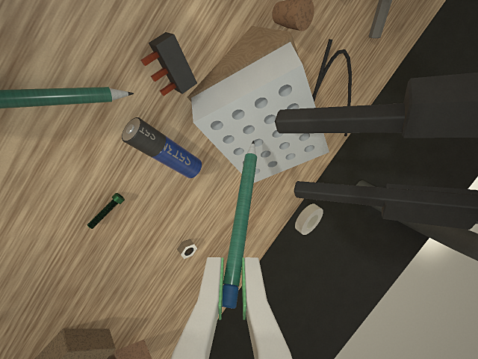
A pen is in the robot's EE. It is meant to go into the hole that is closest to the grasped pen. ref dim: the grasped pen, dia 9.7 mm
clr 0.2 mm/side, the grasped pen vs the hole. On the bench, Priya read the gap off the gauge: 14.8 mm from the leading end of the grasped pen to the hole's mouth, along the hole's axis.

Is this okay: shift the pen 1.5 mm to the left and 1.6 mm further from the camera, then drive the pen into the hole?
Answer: Not yet. Tilt the pen's rear end 18.5 degrees to the right, pivoting on its leading end. Then make that move, and slide it straight in.
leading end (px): (253, 140)
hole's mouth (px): (248, 129)
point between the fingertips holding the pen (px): (232, 264)
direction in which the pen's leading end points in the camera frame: [0.15, -0.87, 0.47]
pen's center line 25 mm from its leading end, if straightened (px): (259, 165)
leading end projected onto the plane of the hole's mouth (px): (250, 127)
